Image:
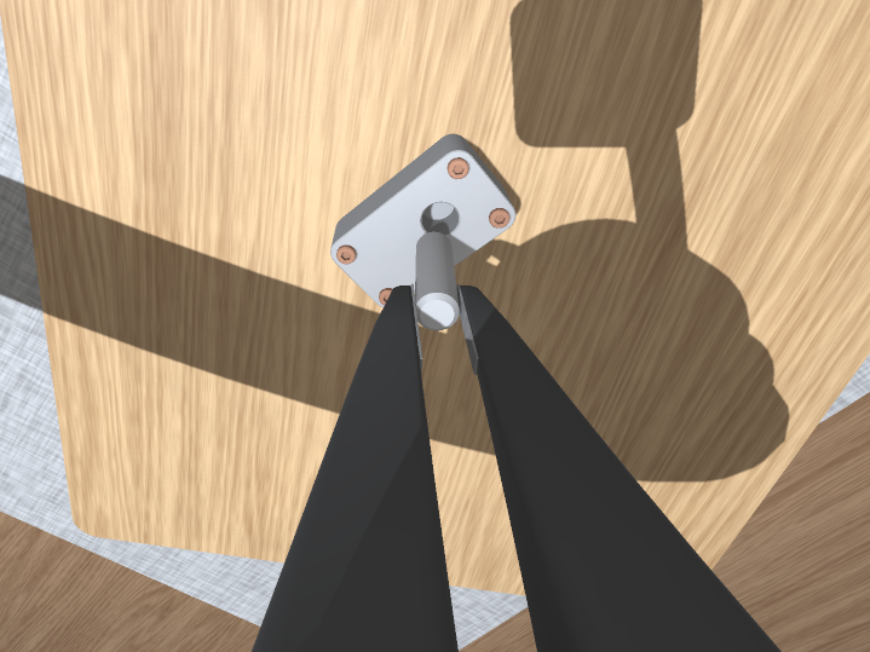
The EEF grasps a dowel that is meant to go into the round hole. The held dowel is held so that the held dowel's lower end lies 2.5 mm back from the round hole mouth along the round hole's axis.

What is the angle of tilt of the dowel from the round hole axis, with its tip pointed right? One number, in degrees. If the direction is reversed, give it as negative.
2
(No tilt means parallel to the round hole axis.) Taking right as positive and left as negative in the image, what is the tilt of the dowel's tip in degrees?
2°
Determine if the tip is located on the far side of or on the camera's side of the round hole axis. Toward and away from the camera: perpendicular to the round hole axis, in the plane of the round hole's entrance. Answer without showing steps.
Far side
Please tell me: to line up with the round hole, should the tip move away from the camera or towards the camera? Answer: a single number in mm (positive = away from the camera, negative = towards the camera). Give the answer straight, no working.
-7.7
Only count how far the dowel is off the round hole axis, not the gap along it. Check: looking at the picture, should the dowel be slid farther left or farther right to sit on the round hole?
Farther right
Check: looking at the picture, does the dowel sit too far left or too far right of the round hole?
Too far left
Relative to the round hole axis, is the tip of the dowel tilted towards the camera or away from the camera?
Away
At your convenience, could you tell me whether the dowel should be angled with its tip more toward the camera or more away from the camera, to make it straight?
Toward
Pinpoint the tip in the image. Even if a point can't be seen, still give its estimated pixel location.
(433, 246)
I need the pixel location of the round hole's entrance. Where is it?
(440, 220)
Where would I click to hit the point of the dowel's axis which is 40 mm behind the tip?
(436, 311)
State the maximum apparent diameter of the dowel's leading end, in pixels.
27 px
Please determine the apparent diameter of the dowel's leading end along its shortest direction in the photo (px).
24 px
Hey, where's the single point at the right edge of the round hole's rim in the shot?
(458, 217)
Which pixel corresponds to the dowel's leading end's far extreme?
(435, 258)
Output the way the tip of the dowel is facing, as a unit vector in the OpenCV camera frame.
[0.08, -0.42, 0.90]
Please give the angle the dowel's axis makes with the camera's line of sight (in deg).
25 degrees
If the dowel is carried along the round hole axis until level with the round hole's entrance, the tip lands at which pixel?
(433, 242)
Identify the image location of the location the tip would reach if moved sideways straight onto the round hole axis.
(440, 223)
